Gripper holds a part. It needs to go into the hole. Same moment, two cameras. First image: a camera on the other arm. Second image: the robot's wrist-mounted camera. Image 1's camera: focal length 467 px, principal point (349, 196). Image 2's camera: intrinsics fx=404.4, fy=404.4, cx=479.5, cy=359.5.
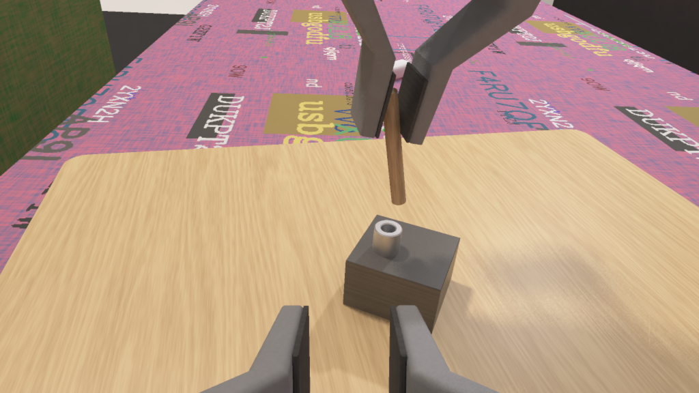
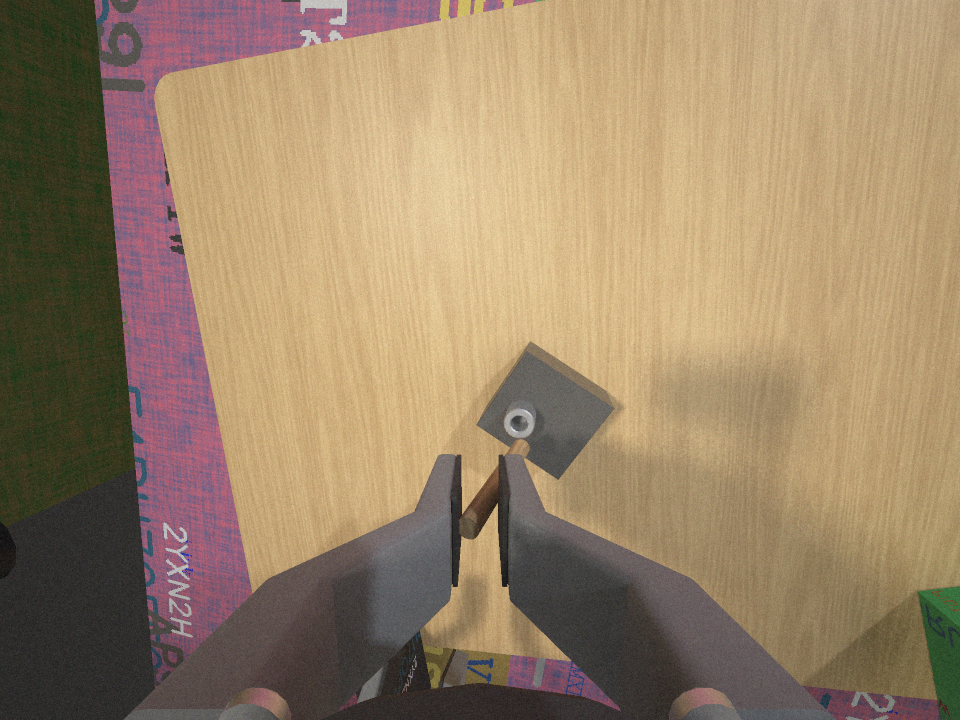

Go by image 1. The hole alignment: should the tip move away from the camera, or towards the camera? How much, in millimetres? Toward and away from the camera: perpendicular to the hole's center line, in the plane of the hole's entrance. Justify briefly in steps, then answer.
Image 1: tip at (398, 200), hole at (388, 227)
Image 2: tip at (521, 447), hole at (518, 424)
Let g be the gap along the axis, d the offset away from image 1's camera, and s the offset to the right in image 1
s ≈ 2.6 mm
In image 1 it looks 10.4 mm out along the axis: 0.81 g + 0.59 d - 0.01 s = 10.4
In image 2 it looks 6.9 mm out along the axis: 0.36 g - 0.93 d + 0.1 s = 6.9
Solving: g = 14.1 mm, d = -1.7 mm
=> Away, 1.7 mm

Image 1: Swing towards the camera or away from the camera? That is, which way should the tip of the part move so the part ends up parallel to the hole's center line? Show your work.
If it were straight, the part would be seen about 58° from end-on
It's seen about 53° from end-on
Its tail end leans 58 - 53 = 5° towards the camera, so its tip points away from the camera
=> Towards

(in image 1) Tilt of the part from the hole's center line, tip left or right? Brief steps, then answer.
Tip at (398, 200)
30 mm back along its center line: (392, 129)
If it were straight, that would be at (408, 126)
The difference has a component of 15.8 px left
At about 2.99 px/mm, that's 15.8 / 2.99 = 5.3 mm
Its tail end leans asin(5.3 / 30) = 10° that way, so its tip points right
=> Right
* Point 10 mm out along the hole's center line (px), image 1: (391, 206)
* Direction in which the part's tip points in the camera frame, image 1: [0.13, 0.80, 0.58]
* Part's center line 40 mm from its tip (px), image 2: (474, 518)
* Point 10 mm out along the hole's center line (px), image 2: (516, 434)
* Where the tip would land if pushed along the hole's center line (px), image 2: (524, 430)
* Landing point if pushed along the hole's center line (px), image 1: (394, 231)

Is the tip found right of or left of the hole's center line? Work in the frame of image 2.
Right
